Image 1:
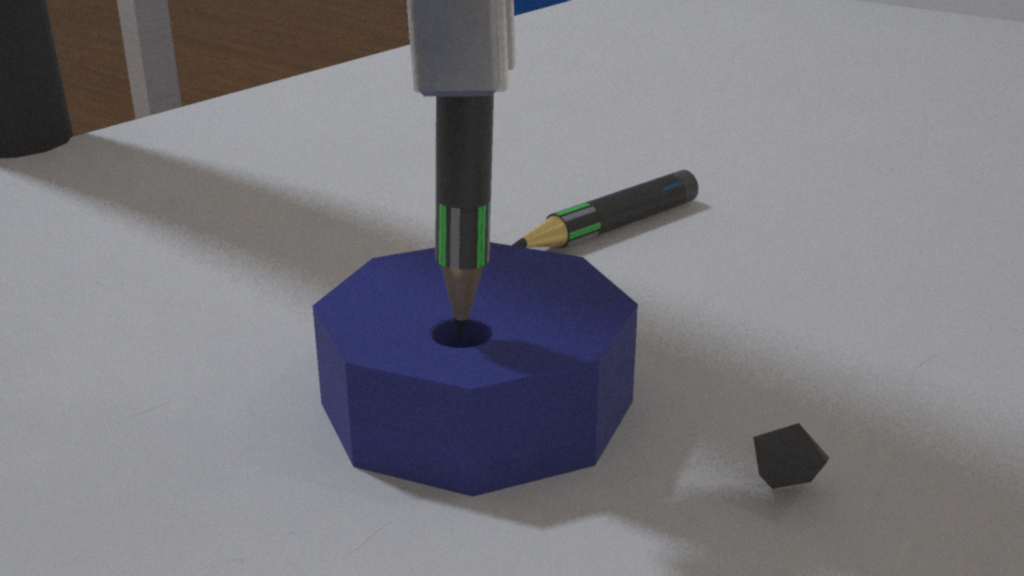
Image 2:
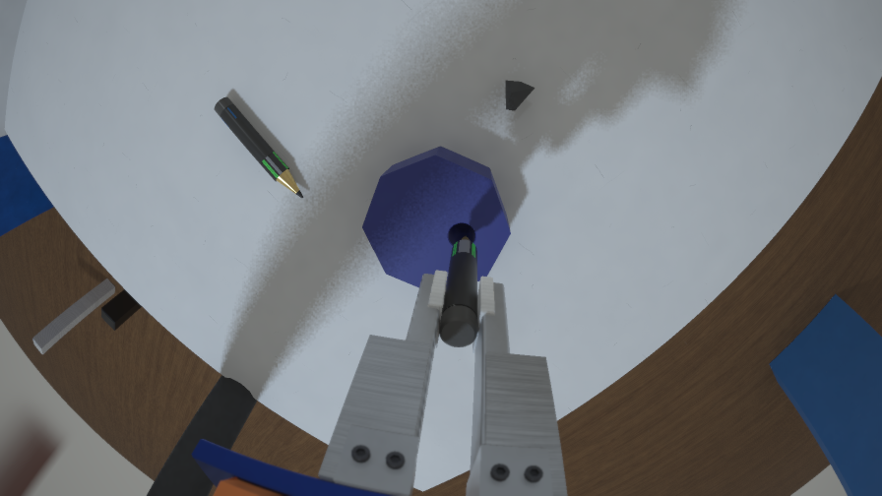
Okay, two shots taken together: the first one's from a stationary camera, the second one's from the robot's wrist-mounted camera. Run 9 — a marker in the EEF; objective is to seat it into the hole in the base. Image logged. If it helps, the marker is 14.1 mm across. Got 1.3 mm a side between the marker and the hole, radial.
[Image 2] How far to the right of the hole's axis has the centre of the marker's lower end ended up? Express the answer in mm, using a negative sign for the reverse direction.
2.2
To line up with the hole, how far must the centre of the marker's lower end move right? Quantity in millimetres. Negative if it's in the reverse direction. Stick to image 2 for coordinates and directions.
-2.2
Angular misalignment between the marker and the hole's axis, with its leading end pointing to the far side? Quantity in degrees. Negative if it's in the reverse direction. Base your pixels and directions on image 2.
2
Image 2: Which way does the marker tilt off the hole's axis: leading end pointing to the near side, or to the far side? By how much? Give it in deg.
2° to the far side
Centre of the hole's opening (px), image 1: (461, 332)
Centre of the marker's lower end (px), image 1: (461, 335)
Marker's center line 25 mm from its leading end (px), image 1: (462, 250)
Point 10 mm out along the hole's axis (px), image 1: (461, 298)
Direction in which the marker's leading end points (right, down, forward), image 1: [-0.04, 0.90, 0.44]
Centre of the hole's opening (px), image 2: (461, 236)
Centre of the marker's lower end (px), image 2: (465, 236)
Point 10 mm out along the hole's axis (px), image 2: (461, 242)
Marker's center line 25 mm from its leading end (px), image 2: (464, 253)
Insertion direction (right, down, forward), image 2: [0.09, -0.42, 0.90]
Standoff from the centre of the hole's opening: 0.2 mm
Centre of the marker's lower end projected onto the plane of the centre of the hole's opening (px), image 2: (465, 236)
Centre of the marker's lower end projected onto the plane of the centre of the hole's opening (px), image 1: (461, 336)
